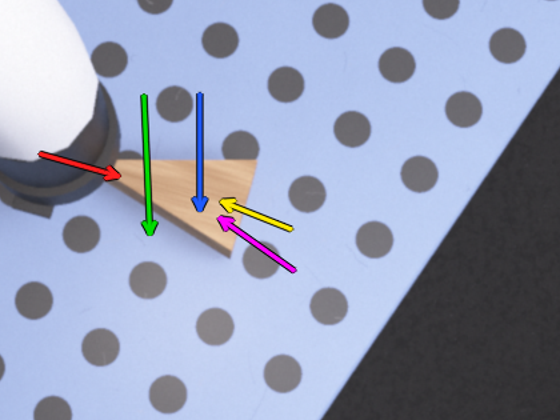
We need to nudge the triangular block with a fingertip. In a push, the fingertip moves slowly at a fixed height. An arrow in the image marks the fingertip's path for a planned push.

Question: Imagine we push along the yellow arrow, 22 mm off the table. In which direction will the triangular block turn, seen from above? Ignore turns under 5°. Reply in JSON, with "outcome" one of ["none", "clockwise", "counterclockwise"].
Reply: {"outcome": "none"}
